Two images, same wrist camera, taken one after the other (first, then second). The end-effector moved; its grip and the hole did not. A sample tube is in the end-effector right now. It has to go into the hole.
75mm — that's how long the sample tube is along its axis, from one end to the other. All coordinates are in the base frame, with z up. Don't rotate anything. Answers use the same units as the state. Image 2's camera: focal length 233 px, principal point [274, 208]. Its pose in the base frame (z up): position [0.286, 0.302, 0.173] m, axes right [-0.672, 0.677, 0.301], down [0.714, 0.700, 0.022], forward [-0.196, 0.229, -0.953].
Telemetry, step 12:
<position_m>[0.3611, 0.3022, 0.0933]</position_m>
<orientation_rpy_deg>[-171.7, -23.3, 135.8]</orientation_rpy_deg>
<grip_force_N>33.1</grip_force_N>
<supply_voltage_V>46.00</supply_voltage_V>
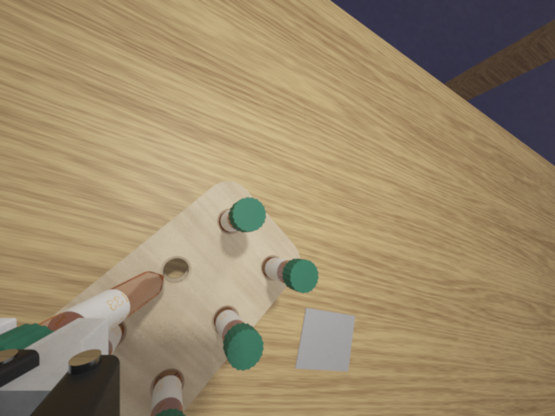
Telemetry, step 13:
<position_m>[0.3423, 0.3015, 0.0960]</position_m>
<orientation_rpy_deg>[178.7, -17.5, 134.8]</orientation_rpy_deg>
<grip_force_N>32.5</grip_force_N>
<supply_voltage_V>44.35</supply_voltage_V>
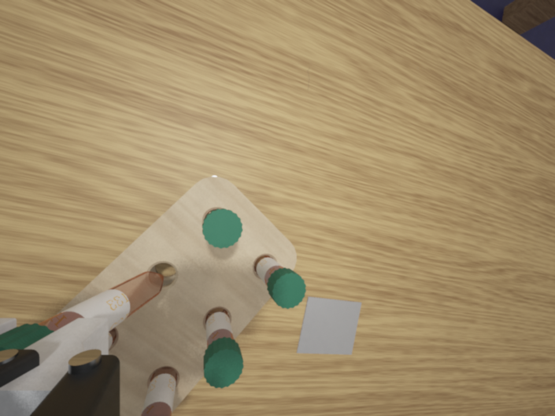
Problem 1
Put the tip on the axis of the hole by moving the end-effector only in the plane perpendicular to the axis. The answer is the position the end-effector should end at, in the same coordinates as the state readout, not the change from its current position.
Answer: [0.3423, 0.3017, 0.0960]
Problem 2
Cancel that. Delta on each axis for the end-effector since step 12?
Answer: [-0.0188, -0.0007, 0.0027]
